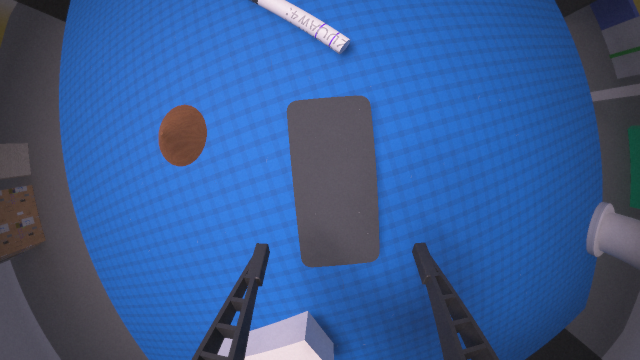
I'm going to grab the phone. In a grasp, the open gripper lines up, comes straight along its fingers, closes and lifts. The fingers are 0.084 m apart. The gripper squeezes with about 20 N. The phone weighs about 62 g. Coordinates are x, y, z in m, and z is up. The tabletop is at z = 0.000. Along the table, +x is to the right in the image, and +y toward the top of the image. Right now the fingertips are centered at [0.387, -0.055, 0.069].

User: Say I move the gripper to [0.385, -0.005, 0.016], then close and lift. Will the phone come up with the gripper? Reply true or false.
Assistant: false

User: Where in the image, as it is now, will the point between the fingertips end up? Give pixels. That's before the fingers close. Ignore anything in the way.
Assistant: [336, 158]

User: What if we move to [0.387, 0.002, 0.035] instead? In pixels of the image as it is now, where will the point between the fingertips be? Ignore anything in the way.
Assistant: [340, 149]

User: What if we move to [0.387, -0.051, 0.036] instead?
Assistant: [339, 227]

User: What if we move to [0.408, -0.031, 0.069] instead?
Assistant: [381, 208]

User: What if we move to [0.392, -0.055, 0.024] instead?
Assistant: [345, 226]
